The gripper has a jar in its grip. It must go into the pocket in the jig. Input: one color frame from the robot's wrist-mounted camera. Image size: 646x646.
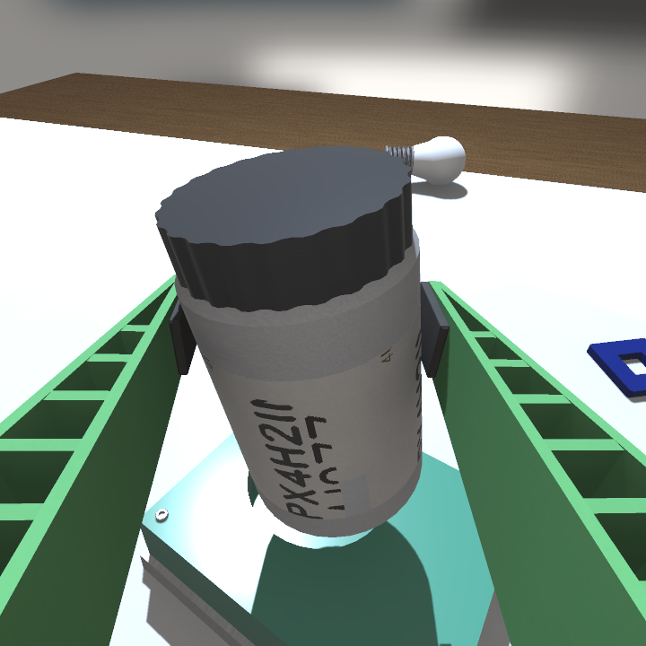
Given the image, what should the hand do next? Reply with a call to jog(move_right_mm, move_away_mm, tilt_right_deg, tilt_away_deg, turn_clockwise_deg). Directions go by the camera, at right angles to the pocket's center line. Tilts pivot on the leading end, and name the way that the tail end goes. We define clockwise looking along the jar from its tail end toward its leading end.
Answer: jog(-5.2, 15.2, 11, 2, 0)
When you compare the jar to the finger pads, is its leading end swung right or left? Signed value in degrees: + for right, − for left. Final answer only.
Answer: 11
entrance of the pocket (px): (319, 477)
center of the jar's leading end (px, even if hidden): (337, 458)
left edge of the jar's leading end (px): (263, 458)
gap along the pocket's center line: 32.0 mm
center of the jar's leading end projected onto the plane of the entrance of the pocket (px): (330, 517)
